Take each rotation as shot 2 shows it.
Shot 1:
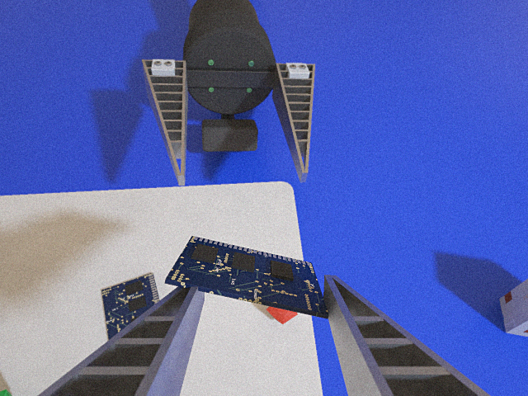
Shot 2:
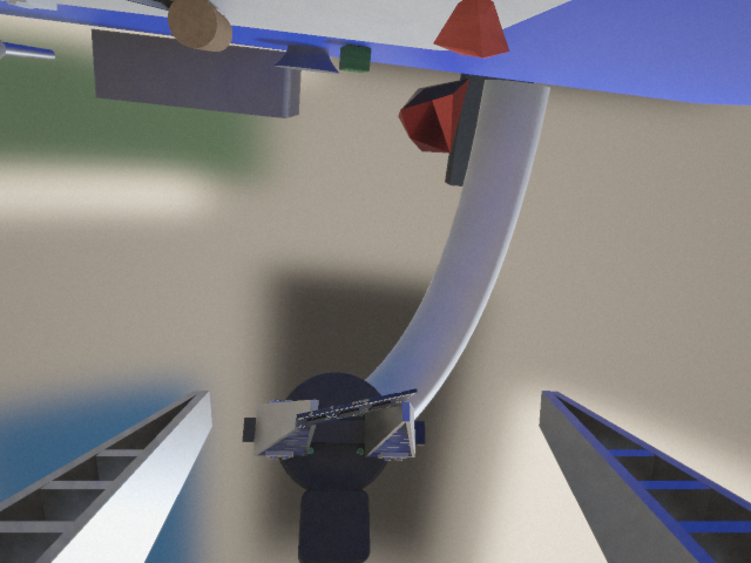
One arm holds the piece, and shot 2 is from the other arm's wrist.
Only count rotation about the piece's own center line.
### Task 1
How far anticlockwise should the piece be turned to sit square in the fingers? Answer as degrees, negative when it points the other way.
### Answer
-13

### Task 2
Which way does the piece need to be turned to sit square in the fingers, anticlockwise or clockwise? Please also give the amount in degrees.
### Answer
Clockwise, 13°
